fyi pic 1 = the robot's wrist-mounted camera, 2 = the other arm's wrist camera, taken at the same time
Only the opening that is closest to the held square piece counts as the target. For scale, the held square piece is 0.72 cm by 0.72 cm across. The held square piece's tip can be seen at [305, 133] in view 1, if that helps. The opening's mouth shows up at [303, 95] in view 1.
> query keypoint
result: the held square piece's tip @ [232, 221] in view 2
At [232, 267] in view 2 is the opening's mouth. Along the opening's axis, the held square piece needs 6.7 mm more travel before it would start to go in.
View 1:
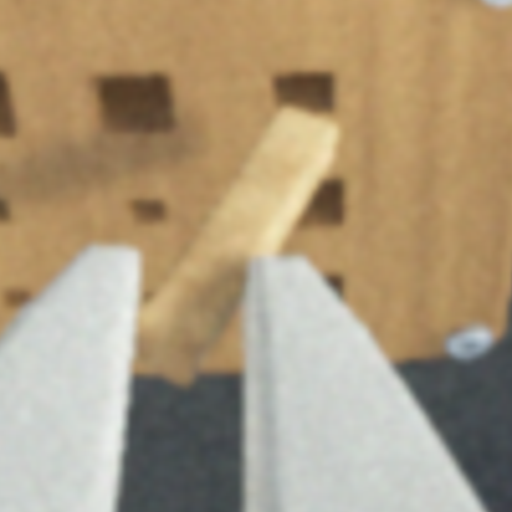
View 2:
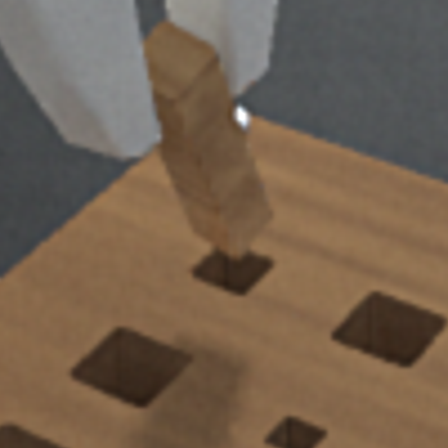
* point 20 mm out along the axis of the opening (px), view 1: [310, 216]
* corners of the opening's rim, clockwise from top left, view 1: [271, 76], [333, 71], [334, 114], [273, 119]
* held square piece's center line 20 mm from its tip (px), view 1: [226, 257]
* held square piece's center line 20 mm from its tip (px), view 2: [198, 133]
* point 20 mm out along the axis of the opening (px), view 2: [233, 126]
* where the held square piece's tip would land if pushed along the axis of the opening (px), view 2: [232, 267]
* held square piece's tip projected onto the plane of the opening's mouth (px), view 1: [303, 95]
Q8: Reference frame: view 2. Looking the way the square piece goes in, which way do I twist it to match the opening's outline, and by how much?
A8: Counterclockwise, 8.2°
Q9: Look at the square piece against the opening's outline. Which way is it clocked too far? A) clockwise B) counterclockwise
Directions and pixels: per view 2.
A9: A
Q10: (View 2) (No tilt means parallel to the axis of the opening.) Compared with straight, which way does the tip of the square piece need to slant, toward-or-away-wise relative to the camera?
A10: Toward the camera
